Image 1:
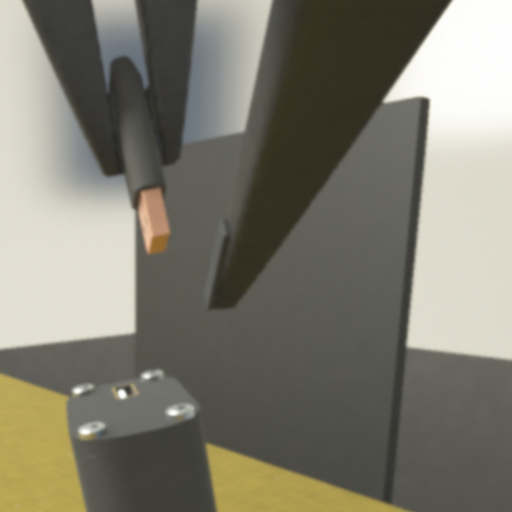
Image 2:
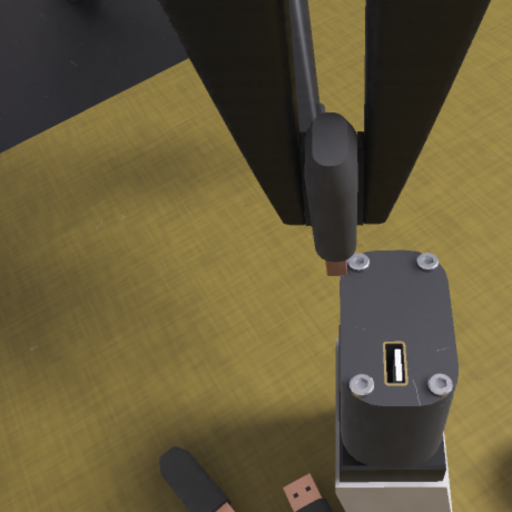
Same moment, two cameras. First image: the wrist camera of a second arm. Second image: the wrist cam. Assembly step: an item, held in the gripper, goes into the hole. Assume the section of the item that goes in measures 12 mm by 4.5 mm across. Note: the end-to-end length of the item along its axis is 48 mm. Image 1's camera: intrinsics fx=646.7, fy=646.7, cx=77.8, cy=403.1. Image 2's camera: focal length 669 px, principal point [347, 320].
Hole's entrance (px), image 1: [125, 391]
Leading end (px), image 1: [158, 244]
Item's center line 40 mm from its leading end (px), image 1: [126, 96]
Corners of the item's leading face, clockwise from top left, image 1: [151, 237], [170, 233], [165, 251], [148, 254]
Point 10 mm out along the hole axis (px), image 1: [118, 355]
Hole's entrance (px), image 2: [395, 363]
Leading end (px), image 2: [336, 250]
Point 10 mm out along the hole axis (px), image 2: [397, 341]
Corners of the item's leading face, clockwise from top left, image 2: [326, 225], [346, 225], [347, 276], [326, 276]
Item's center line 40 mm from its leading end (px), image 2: [331, 164]
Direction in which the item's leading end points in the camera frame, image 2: [0.01, 0.25, 0.97]
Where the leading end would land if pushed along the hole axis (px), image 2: [338, 341]
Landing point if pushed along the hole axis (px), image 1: [183, 385]

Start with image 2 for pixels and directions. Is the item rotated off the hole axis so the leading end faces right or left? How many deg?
Left, 1°

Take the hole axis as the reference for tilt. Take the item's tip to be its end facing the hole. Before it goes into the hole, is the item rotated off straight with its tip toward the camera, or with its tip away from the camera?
It's rotated with its tip away from the camera.

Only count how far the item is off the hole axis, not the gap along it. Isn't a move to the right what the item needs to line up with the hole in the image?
Yes

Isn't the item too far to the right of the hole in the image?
No

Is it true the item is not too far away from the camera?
No

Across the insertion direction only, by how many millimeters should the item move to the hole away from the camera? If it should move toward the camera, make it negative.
-6 mm
